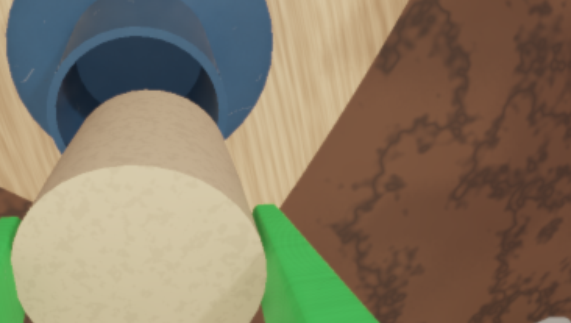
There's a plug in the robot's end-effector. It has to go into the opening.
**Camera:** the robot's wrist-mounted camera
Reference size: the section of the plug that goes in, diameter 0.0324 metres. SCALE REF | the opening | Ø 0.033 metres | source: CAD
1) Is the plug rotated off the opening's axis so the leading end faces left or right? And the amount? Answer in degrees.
Right, 3°

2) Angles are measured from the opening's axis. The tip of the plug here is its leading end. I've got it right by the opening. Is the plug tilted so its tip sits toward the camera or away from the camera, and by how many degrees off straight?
Tip away from the camera, 3°

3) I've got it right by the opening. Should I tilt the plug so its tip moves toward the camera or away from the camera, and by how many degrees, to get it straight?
Tip toward the camera, 3°

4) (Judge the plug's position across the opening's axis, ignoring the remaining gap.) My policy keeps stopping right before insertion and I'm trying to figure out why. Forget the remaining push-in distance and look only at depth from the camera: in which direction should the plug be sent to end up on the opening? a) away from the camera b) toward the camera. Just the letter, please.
b

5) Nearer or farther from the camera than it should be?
farther

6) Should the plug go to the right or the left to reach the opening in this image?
The left

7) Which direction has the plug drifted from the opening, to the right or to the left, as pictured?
It has drifted to the right.

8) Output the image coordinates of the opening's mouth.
[137, 114]

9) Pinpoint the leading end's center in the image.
[149, 164]

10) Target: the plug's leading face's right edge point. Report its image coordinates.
[227, 165]

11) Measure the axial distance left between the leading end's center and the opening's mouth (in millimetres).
10.8 mm

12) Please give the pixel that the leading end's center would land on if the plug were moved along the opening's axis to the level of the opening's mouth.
[149, 139]
